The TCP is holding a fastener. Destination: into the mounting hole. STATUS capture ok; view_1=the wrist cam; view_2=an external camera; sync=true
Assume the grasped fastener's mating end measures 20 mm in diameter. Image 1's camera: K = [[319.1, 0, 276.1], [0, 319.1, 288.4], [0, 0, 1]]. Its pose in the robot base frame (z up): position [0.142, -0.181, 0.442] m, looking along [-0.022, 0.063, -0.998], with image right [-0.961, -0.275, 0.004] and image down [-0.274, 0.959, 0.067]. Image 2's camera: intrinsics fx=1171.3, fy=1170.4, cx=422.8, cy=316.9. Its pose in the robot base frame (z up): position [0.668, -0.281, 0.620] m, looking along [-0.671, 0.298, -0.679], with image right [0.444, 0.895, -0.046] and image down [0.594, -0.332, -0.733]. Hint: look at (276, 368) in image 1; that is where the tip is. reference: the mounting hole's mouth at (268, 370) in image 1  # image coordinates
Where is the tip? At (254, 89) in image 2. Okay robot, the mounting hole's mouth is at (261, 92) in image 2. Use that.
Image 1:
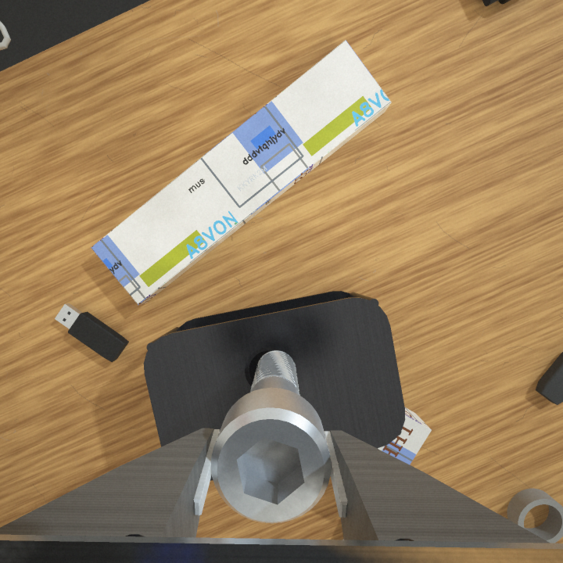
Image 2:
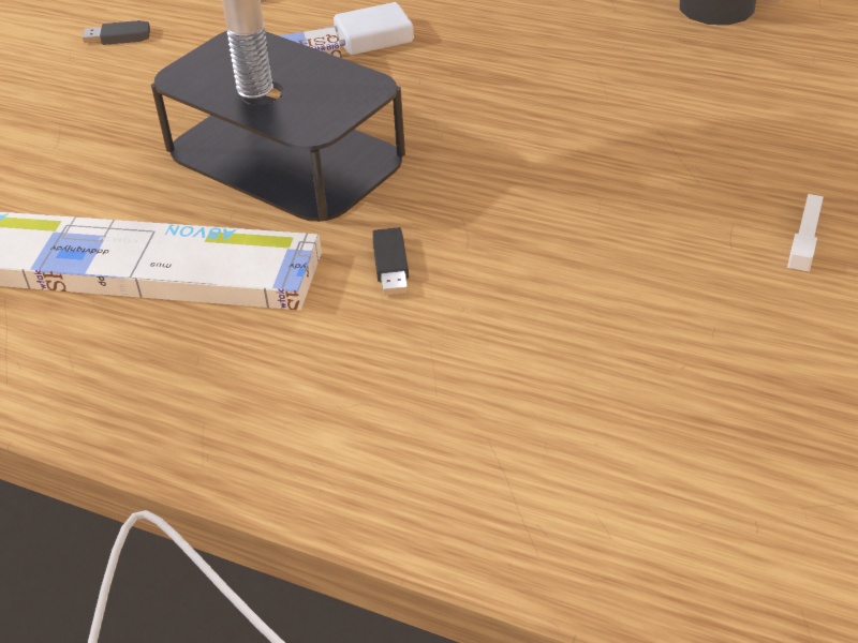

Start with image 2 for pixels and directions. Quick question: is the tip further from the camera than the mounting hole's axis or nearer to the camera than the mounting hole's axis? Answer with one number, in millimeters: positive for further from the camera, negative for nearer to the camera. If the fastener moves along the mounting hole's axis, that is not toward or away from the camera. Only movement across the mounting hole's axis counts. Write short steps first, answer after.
Image 2: tip at (254, 89), mounting hole at (261, 92)
Image 1: tip at (276, 368), mounting hole at (268, 370)
Let g be the gap along the axis, d the offset away from image 2's camera, and s the offset to the right in image 2
s ≈ -3.3 mm
In image 2 it looks 2.4 mm out along the axis: 0.86 g + 0.52 d = 2.4
In image 1 it looks 3.8 mm across the axis (right is positive): 0.88 d - 0.47 s = 3.8
Solving: g = 1.2 mm, d = 2.6 mm
=> 2.6

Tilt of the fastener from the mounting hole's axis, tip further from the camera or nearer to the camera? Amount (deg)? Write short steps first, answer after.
If it were straight, the fastener would be seen about 59° from end-on
It's seen about 58° from end-on
Its rear end leans 59 - 58 = 1° nearer to the camera, so its tip points further from the camera
=> further, 1°
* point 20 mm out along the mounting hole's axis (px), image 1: (267, 385)
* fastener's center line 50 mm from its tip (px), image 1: (273, 414)
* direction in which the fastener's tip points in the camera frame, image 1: [0.02, -0.07, 1.00]
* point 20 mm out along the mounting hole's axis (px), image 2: (256, 60)
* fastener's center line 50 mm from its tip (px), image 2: (242, 5)
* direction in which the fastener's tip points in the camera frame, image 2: [0.03, 0.72, 0.69]
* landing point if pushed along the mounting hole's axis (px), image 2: (255, 91)
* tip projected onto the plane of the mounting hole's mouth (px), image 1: (276, 368)

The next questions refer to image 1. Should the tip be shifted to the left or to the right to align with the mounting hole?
left

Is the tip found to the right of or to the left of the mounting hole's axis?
right
